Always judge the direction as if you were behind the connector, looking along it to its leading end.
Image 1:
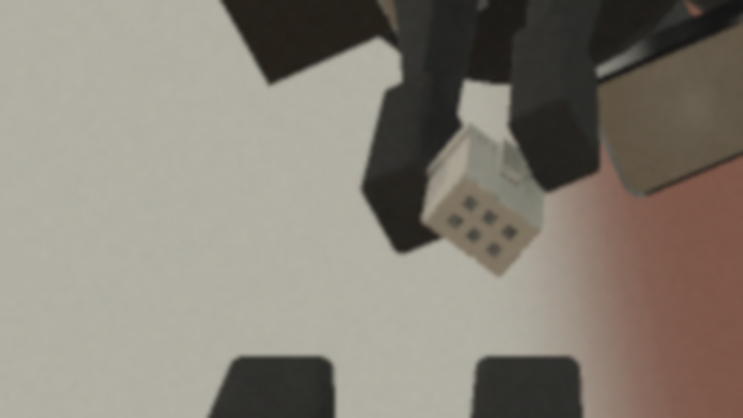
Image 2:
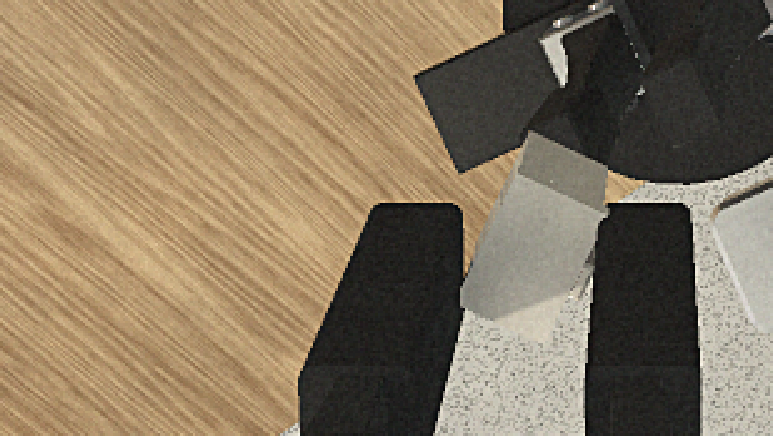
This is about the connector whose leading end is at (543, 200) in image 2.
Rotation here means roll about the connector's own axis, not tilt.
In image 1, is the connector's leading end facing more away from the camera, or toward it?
Toward
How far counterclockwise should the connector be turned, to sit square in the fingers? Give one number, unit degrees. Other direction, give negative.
26
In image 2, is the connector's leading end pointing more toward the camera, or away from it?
Away
